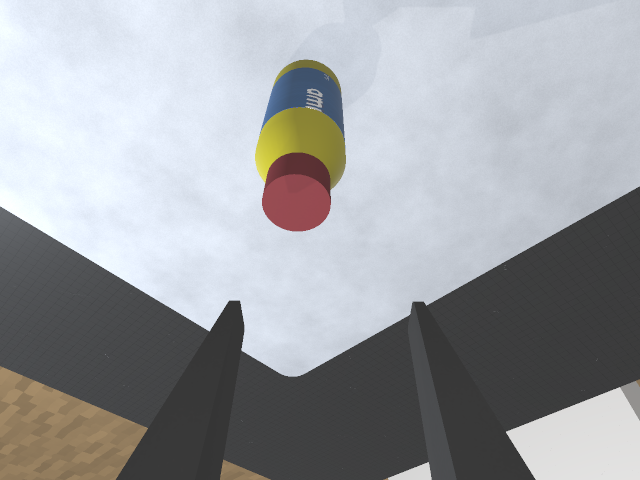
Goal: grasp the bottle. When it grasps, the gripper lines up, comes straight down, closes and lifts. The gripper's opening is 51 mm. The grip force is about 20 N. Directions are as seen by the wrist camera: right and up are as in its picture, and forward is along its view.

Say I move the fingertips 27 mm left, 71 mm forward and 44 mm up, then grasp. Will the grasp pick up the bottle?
No

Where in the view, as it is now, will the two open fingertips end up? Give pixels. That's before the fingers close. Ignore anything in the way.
[212, 192] and [321, 192]

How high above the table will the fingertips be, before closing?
95 mm
